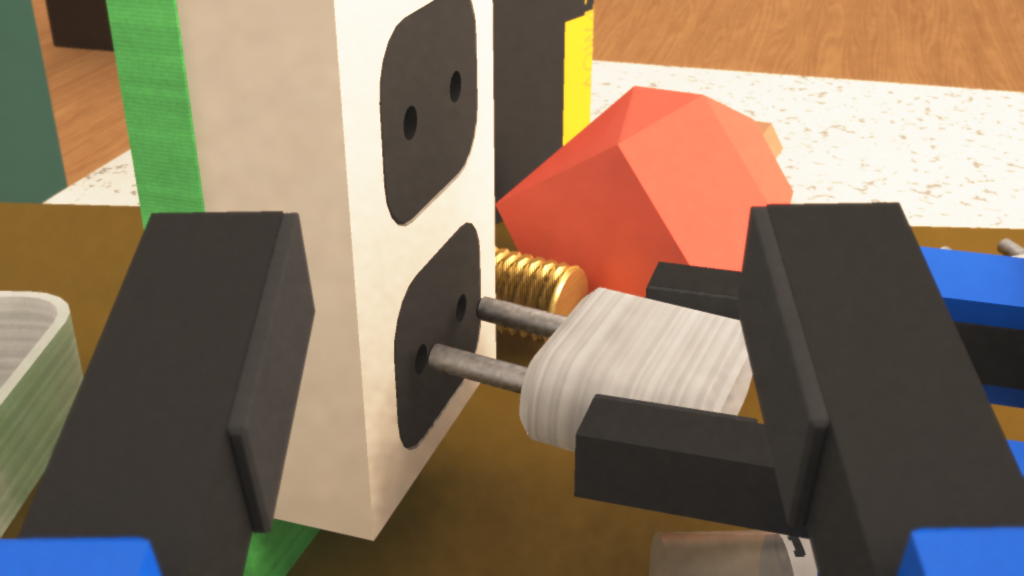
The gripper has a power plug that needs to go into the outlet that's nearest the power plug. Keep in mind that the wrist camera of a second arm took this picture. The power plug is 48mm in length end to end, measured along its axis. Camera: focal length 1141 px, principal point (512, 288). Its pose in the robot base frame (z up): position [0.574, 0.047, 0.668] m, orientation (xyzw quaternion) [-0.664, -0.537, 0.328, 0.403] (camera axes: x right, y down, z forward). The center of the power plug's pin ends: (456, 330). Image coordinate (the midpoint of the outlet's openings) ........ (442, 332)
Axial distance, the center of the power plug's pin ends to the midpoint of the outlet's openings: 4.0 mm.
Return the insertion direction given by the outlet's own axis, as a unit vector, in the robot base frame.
[-0.51, -0.86, 0.00]
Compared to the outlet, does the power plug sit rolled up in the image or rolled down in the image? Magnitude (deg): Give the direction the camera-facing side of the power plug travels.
1° up
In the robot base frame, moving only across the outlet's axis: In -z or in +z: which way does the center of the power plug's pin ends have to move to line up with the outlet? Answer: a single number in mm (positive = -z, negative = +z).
3
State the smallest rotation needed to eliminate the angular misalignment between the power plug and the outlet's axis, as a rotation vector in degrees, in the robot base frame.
[3, -2, 5]
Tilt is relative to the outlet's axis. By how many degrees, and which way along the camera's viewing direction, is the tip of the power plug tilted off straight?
2° away from the camera
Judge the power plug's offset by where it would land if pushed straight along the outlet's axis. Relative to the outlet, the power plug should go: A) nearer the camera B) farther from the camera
B
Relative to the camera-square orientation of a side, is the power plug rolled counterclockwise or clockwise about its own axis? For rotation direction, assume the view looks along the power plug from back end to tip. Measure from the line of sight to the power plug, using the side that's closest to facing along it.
counterclockwise
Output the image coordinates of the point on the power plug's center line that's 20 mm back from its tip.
(566, 359)
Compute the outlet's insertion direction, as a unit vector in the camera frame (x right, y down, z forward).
[-0.95, -0.14, 0.28]
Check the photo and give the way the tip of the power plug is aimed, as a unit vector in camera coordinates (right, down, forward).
[-0.92, -0.22, 0.33]
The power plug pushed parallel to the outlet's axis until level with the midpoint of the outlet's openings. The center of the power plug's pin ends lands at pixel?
(434, 326)
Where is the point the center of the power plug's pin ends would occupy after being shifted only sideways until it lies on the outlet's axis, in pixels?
(463, 336)
